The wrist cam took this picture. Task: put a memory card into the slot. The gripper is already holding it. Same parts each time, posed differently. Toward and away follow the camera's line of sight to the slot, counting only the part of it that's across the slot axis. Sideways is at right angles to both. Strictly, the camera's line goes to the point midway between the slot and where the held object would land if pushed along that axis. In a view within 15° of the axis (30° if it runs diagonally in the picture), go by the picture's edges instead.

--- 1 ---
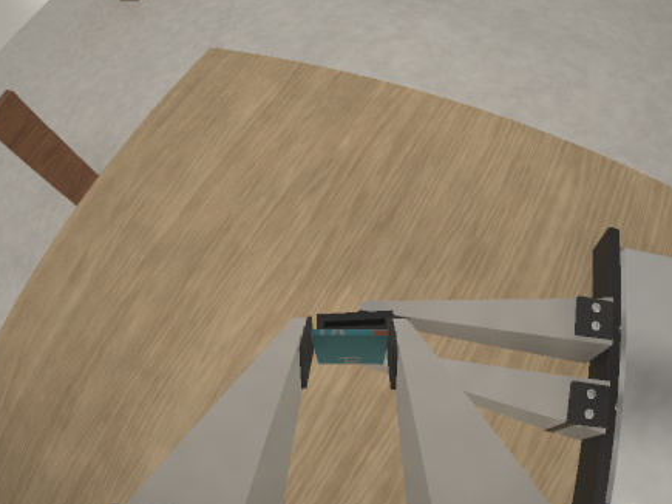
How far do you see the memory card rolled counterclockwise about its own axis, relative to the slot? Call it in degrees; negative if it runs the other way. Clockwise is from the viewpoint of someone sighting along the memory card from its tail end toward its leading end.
0

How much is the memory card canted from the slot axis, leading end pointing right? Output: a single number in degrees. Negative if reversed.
-9

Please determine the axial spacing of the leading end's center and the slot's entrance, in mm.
10 mm

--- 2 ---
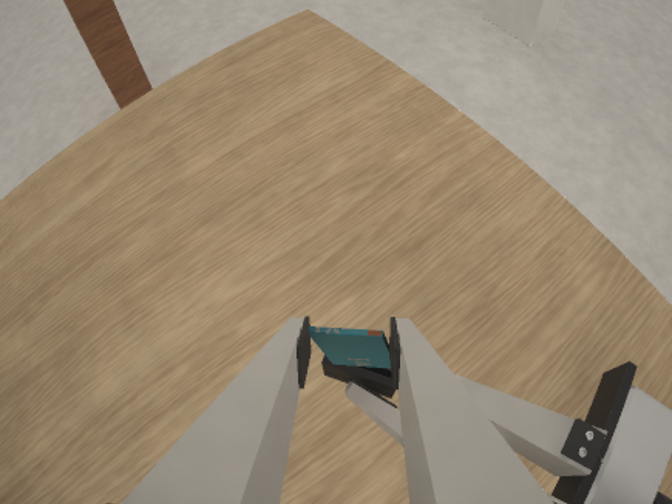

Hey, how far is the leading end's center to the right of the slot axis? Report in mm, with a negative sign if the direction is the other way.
0

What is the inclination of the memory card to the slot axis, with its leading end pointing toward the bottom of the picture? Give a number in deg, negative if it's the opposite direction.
4

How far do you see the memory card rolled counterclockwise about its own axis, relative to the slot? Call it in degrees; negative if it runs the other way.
12

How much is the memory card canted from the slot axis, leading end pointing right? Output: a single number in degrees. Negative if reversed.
13

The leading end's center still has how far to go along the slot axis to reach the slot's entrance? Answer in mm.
Unclear from nearly end-on: about 1 to 20 mm. A side view would help.

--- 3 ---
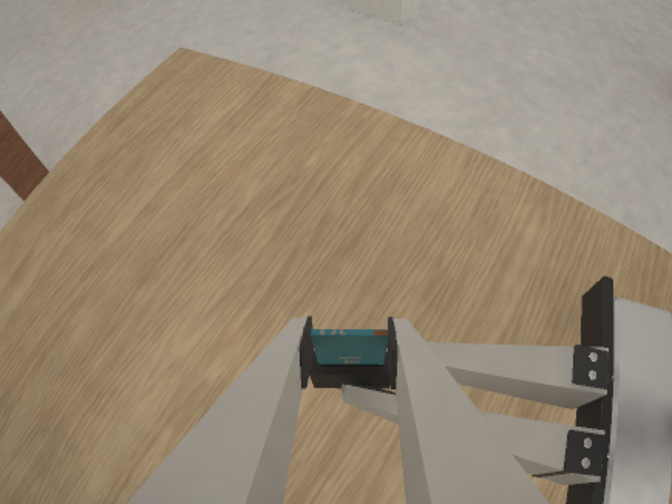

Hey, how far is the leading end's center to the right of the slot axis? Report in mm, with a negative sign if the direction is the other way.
0

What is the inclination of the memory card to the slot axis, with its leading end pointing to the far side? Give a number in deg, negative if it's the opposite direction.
0

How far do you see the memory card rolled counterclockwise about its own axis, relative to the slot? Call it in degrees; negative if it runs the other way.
0

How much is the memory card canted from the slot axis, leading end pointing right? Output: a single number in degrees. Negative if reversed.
0

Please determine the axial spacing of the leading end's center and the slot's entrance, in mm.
2 mm

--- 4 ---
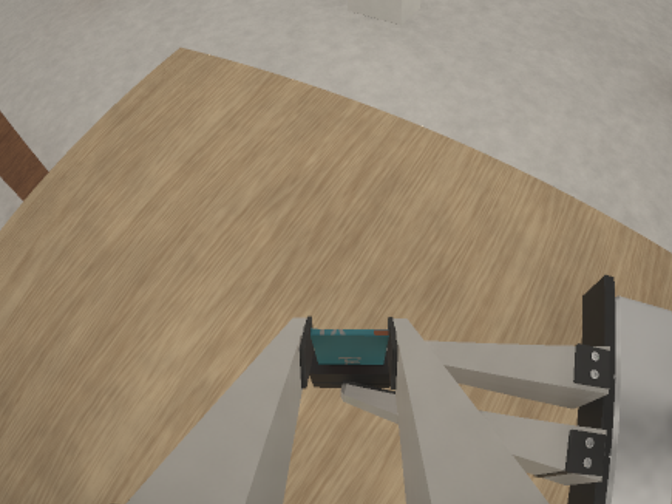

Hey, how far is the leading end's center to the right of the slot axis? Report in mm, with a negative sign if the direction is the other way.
0

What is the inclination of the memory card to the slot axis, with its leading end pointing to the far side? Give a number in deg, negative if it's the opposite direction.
0

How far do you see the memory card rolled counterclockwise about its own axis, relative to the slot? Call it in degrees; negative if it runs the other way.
0

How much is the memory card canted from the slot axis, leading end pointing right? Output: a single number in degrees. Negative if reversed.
0

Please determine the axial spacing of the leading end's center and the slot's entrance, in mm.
0 mm

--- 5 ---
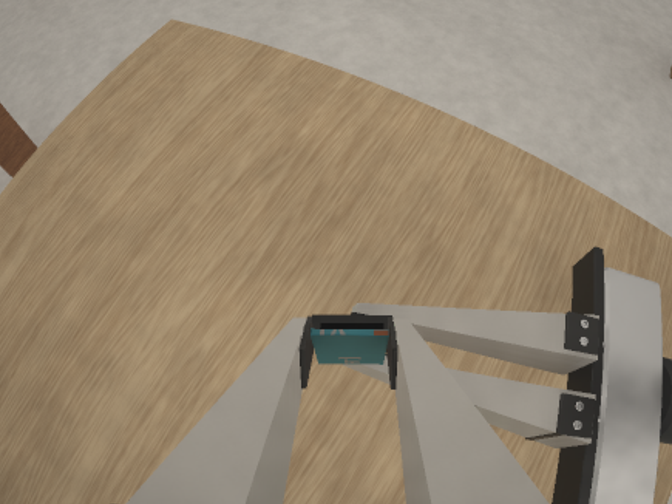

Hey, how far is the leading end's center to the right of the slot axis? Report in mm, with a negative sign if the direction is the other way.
0

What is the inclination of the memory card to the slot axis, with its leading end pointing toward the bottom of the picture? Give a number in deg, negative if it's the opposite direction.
4

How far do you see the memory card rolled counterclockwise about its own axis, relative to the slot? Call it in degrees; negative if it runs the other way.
-1

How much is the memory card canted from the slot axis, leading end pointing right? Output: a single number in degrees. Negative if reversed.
2

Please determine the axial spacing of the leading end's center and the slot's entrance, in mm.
3 mm

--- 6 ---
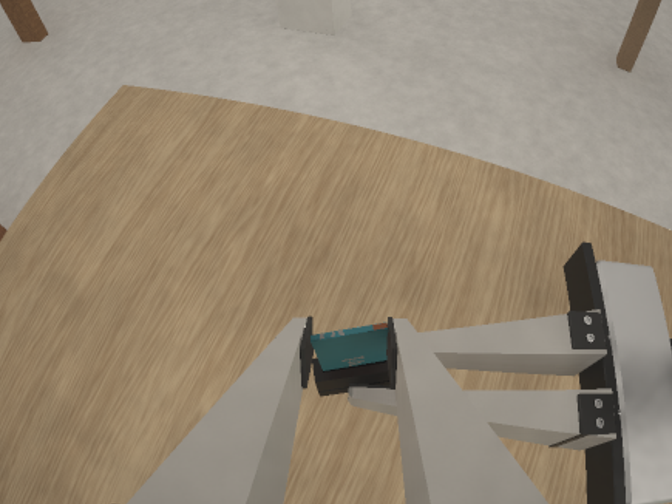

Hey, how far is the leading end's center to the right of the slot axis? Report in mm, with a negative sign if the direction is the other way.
0

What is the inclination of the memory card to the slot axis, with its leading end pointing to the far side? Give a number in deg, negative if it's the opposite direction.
0

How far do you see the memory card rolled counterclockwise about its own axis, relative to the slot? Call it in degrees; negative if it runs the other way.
0

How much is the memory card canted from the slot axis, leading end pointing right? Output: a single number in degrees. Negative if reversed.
3

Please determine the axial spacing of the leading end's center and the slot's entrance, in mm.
1 mm

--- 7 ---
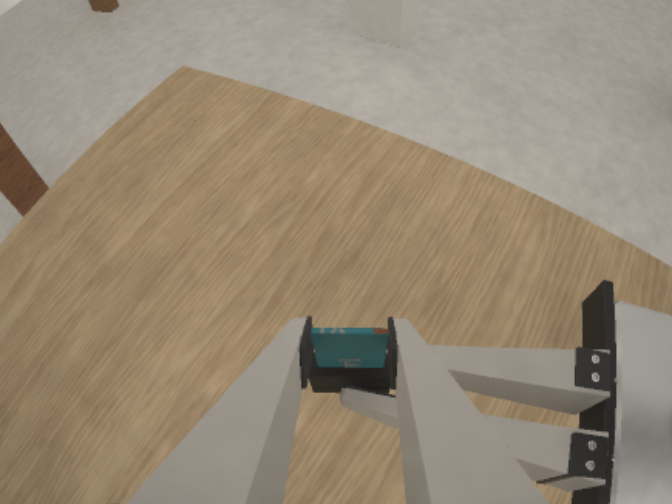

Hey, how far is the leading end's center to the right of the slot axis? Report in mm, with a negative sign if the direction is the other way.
0

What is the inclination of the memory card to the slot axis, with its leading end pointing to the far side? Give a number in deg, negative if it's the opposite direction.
0

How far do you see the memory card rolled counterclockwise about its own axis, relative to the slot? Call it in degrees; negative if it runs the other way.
0

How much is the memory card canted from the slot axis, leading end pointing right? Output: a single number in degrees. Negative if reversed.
0

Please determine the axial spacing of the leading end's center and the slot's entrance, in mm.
0 mm

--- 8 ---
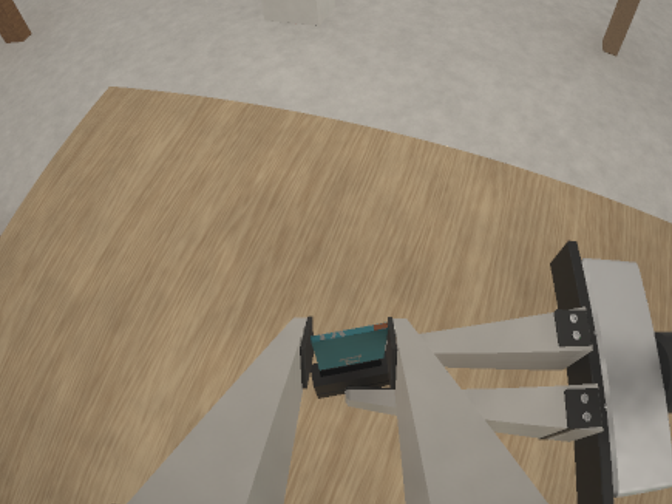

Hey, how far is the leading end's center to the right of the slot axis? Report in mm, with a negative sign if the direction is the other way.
0

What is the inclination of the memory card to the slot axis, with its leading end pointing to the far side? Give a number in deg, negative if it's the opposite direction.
0

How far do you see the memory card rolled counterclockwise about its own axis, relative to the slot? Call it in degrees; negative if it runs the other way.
0

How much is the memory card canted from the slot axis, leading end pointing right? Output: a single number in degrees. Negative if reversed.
0

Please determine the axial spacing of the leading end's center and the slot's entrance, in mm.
9 mm
